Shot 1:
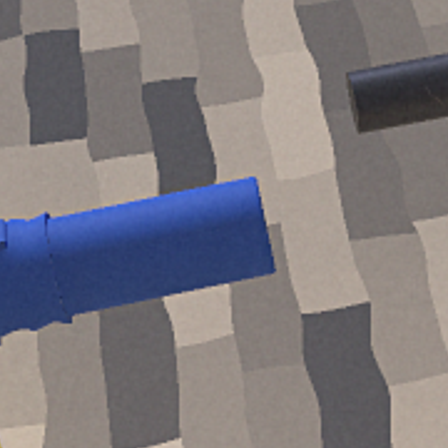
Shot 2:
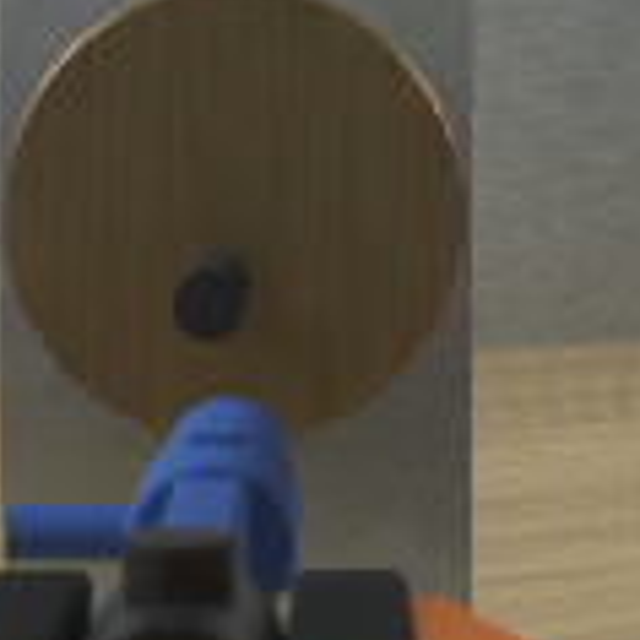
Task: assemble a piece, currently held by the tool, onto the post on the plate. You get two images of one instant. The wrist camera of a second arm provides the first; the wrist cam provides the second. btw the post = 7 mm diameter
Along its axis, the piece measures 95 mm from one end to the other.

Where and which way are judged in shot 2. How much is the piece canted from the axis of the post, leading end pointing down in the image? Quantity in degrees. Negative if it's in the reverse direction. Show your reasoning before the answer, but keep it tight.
Leading end at [228, 460]
50 mm back along its center line: [206, 569]
If it were straight, that would be at [218, 547]
The difference has a component of 21.8 px down in the image
At about 14.11 px/mm, that's 21.8 / 14.11 = 1.5 mm
Its rear end leans asin(1.5 / 50) = 2° that way, so its leading end points up in the image
=> -2
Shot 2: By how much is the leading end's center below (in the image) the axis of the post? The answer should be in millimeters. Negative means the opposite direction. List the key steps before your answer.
Leading end at [228, 460], post at [209, 306]
Gap along the axis ≈ 11.8 mm
Pushed straight on, it lands at [230, 445]
Its miss has a component of 139.2 px down in the image
Scale that way ≈ 10.44 px/mm
Offset = 139.2 / 10.44 = 13.3 mm
=> +13.3
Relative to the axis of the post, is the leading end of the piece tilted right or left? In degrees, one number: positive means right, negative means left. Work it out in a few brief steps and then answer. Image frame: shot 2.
Leading end at [228, 460]
50 mm back along its center line: [206, 569]
If it were straight, that would be at [218, 547]
The difference has a component of 12.3 px left
At about 14.25 px/mm, that's 12.3 / 14.25 = 0.9 mm
Its rear end leans asin(0.9 / 50) = 1° that way, so its leading end points right
=> +1
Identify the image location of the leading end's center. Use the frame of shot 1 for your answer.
[266, 224]
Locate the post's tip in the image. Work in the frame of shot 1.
[352, 103]
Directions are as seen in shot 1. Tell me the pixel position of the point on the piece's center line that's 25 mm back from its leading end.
[52, 268]
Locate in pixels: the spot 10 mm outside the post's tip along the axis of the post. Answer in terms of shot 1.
[264, 119]
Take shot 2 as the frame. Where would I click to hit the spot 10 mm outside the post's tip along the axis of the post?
[206, 312]
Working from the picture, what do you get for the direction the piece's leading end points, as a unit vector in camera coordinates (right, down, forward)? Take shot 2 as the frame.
[0.00, -0.11, 0.99]
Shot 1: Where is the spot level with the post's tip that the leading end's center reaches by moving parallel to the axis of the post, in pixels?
[367, 205]
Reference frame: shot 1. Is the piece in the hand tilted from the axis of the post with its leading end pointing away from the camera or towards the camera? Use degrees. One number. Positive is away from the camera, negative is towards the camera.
-2
